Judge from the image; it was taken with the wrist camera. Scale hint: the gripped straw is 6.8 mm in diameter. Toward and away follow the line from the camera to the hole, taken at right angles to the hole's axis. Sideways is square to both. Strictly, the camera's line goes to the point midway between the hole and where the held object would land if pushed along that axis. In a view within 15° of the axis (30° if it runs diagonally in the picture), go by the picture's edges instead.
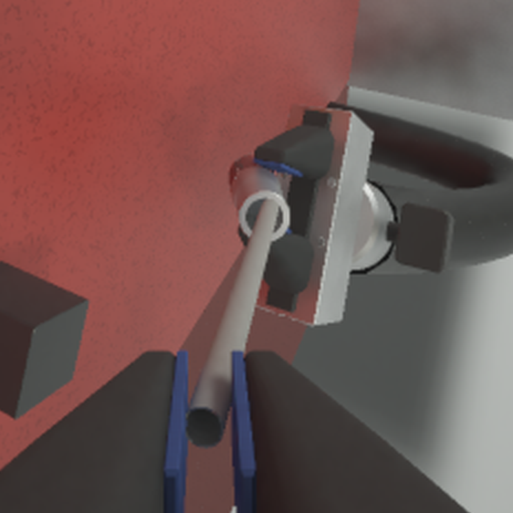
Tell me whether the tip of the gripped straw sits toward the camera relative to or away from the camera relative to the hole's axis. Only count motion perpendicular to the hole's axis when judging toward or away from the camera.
Toward
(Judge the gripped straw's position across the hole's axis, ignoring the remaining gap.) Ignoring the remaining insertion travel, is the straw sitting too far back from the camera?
No.
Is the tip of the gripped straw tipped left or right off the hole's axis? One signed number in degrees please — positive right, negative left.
10
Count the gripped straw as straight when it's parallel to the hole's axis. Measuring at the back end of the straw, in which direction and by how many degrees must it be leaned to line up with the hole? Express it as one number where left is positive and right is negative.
-10°
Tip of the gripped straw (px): (270, 207)
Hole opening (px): (264, 217)
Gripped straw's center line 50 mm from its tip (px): (256, 250)
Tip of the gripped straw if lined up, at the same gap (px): (271, 237)
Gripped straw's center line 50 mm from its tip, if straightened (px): (287, 251)
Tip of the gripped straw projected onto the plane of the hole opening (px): (263, 190)
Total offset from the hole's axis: 1.19 cm
